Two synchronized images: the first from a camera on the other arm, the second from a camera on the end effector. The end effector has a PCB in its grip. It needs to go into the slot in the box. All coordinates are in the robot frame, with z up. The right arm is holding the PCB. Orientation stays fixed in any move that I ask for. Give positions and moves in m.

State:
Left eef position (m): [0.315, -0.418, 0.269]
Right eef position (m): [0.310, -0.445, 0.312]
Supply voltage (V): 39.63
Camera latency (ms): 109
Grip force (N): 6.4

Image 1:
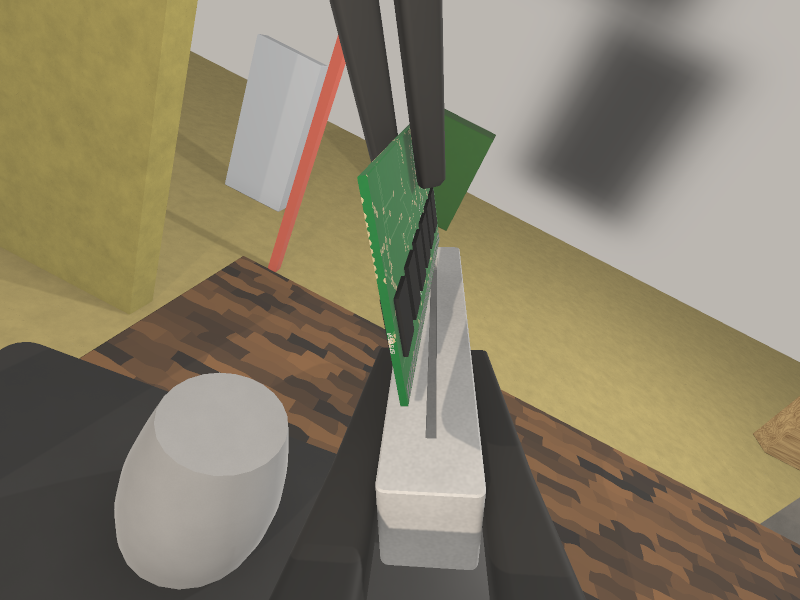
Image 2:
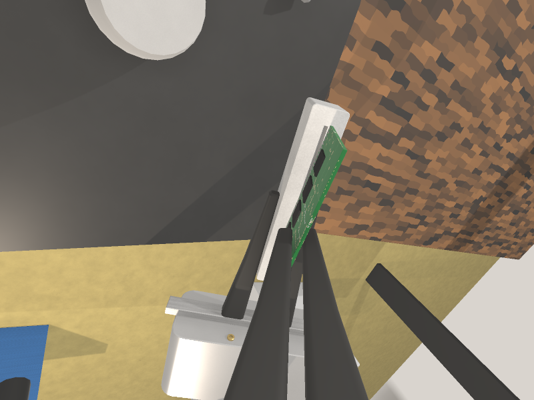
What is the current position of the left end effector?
[0.315, -0.418, 0.269]
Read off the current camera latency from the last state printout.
109 ms
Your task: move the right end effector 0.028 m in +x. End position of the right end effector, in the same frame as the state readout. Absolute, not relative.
[0.338, -0.445, 0.312]
